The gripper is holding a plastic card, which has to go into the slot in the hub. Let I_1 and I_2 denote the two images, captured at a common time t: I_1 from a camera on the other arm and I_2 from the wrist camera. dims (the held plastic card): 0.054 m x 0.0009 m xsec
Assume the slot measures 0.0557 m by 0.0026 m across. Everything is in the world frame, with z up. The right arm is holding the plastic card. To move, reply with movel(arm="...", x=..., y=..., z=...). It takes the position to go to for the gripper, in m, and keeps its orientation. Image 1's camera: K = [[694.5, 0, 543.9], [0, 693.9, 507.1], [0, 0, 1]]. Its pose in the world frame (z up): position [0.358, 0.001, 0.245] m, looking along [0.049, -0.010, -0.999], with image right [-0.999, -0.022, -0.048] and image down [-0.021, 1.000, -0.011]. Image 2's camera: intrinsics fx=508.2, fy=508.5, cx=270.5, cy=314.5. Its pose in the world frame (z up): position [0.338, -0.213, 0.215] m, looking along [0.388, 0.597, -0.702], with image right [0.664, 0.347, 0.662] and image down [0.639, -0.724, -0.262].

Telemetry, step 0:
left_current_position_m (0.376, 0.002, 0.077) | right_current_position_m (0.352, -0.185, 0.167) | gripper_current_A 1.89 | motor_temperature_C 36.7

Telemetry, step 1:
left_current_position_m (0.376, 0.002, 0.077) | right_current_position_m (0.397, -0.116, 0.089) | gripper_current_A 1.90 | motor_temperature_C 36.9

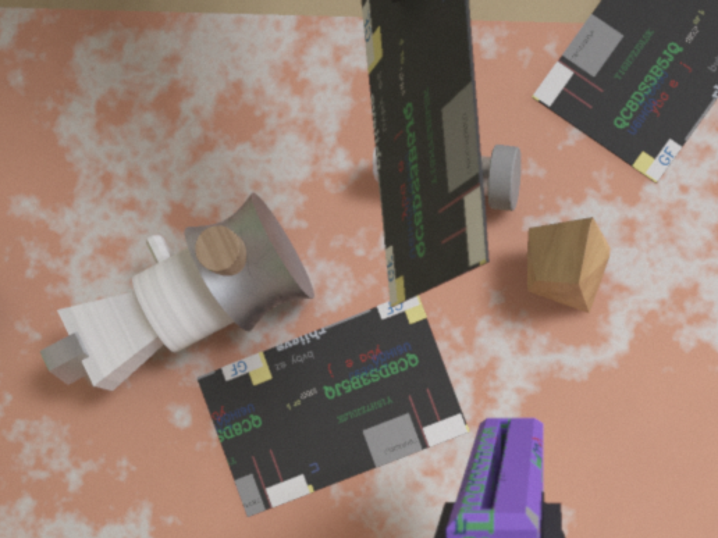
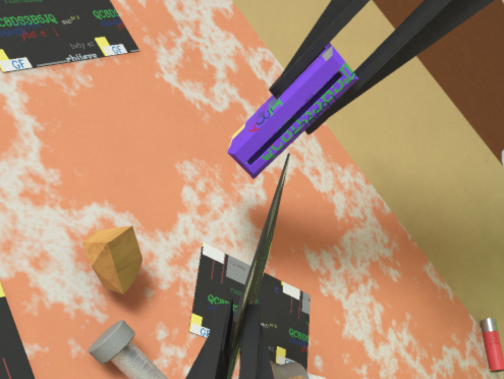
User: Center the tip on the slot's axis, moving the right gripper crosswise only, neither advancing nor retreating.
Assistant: movel(arm="right", x=0.380, y=-0.106, z=0.110)
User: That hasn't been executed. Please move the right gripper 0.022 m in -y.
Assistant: movel(arm="right", x=0.397, y=-0.138, z=0.089)
